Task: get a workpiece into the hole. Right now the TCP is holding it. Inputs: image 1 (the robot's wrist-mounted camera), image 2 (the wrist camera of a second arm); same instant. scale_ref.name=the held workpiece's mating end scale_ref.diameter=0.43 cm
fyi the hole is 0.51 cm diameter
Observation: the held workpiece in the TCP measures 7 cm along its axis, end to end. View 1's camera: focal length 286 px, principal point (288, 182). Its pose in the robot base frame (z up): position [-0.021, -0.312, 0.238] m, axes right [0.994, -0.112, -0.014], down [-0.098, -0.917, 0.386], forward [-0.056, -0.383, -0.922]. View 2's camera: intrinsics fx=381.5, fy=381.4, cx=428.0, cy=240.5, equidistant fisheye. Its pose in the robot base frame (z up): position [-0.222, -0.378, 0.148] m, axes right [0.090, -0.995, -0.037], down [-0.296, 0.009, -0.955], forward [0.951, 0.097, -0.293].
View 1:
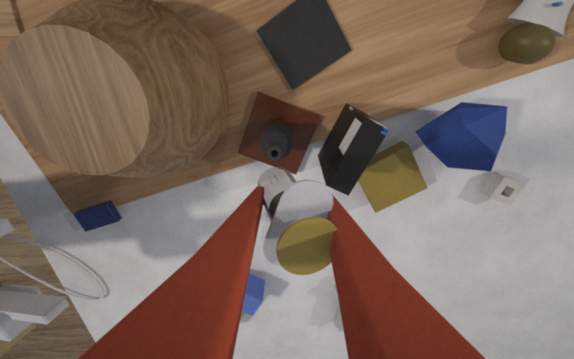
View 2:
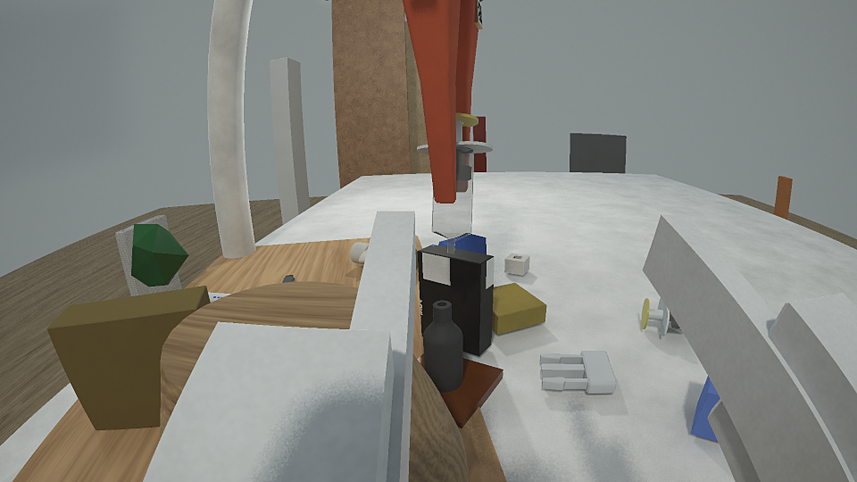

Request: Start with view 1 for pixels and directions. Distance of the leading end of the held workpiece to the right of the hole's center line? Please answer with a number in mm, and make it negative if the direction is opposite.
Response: 1.1
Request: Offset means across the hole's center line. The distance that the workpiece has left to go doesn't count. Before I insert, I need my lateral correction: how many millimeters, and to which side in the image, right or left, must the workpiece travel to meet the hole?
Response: 1.1 mm, left
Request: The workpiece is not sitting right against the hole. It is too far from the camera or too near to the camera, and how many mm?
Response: Too far from the camera, by 5.1 mm.
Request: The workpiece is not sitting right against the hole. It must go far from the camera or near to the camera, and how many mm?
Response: Near to the camera, by 5.1 mm.
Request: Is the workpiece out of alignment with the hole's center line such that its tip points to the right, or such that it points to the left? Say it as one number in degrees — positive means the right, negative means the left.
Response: -15
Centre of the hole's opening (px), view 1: (274, 153)
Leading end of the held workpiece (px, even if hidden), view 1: (271, 176)
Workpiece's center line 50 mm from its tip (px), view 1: (295, 220)
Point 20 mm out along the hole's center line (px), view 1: (272, 163)
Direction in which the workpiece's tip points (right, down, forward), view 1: [-0.25, -0.39, 0.89]
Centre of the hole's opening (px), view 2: (442, 304)
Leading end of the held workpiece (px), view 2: (450, 254)
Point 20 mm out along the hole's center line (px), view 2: (441, 269)
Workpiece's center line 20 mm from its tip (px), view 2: (452, 214)
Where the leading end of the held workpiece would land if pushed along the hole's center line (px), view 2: (451, 304)
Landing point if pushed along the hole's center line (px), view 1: (274, 161)
